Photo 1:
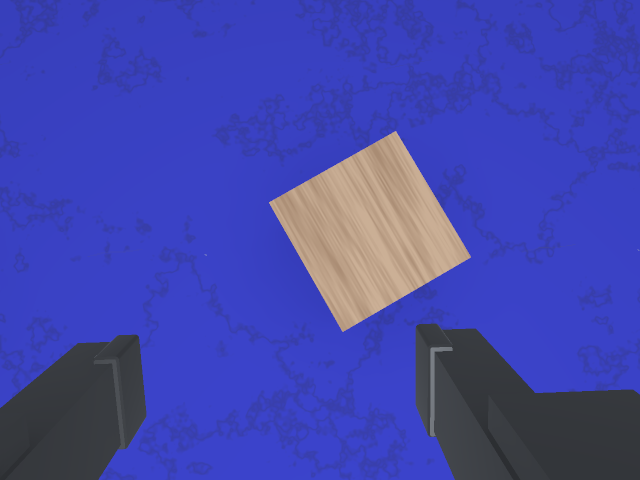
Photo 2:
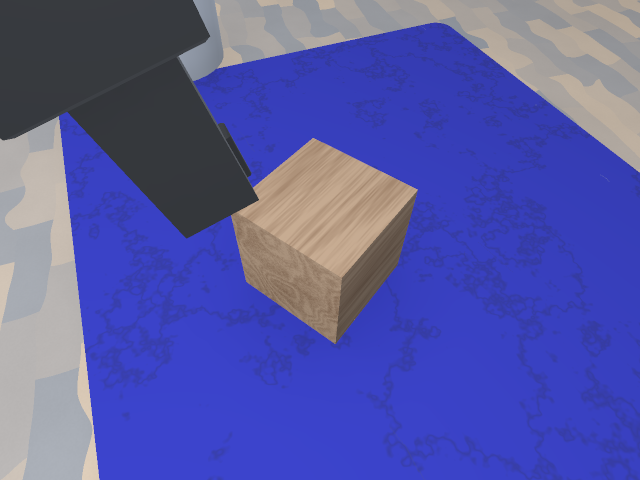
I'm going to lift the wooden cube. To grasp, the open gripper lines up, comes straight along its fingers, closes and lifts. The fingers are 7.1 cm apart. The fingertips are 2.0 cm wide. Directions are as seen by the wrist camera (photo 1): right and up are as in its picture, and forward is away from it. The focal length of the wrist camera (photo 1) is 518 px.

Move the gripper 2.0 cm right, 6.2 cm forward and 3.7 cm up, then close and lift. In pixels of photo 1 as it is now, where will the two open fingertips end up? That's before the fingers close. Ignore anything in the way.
(252, 237) and (439, 230)

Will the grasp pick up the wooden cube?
No.

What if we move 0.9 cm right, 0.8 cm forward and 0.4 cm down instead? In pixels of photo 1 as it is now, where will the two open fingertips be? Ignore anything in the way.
(184, 383) and (441, 373)

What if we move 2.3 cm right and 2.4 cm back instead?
(211, 405) and (540, 392)

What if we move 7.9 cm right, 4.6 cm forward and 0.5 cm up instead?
(415, 326) and (617, 319)

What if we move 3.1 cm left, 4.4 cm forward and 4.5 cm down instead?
(96, 471) and (302, 463)

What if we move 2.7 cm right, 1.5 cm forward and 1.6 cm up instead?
(255, 308) and (499, 299)

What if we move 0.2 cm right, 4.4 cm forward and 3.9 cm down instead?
(192, 454) and (397, 446)
